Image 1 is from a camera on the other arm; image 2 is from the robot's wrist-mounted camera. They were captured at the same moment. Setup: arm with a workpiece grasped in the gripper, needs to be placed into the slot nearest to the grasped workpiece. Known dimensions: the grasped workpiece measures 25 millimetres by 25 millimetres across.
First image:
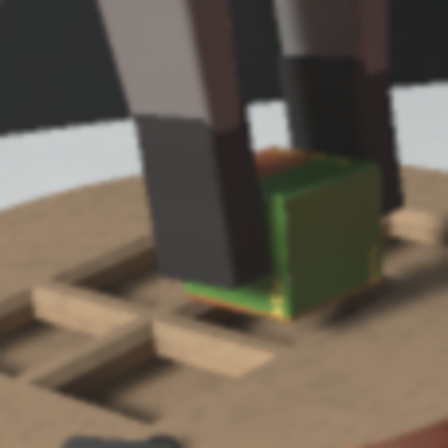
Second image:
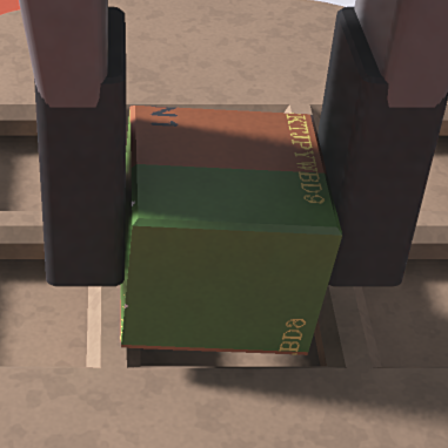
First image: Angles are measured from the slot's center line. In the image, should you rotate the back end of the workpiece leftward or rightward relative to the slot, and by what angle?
Leftward, 2.0°
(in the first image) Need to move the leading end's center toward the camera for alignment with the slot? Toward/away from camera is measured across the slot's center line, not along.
no
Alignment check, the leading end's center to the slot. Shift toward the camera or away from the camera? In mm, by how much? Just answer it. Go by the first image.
away, 5.0 mm
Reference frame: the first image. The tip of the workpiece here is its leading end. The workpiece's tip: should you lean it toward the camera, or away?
away
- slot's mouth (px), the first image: (284, 300)
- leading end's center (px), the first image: (285, 291)
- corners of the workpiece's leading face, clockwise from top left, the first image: (190, 298), (280, 261), (378, 284), (290, 323)
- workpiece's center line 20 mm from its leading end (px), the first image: (278, 182)
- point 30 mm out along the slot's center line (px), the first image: (269, 142)
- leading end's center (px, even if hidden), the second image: (207, 290)
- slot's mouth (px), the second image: (227, 291)
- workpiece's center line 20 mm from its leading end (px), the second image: (227, 177)
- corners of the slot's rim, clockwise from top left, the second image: (137, 233), (304, 233), (329, 357), (141, 357)
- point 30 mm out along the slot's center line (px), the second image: (247, 121)
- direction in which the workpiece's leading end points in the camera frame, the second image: [-0.06, 0.69, 0.72]
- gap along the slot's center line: 3.8 mm
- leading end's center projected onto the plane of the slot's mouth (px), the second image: (205, 309)
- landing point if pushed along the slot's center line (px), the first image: (286, 311)
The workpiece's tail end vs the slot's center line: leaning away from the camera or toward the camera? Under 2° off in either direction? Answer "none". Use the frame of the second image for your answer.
none
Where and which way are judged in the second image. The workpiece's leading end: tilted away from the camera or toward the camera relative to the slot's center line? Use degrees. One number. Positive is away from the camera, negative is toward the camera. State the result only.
-0.9
